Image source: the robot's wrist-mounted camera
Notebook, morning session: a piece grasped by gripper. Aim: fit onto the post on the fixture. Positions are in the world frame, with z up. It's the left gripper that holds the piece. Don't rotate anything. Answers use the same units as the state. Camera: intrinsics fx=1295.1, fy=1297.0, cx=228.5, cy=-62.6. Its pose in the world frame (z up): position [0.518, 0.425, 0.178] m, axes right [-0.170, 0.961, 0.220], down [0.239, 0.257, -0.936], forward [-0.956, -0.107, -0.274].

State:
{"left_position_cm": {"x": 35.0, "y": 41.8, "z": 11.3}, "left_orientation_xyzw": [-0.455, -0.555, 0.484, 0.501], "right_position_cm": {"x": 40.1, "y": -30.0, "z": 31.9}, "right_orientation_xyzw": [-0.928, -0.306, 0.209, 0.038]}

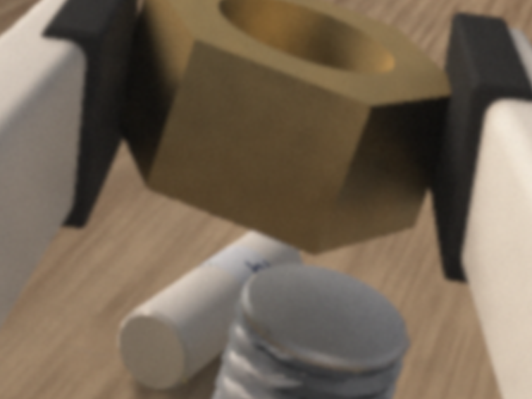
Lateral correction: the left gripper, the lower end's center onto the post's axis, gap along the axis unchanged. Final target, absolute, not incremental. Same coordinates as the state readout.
{"x": 35.4, "y": 43.2, "z": 11.3}
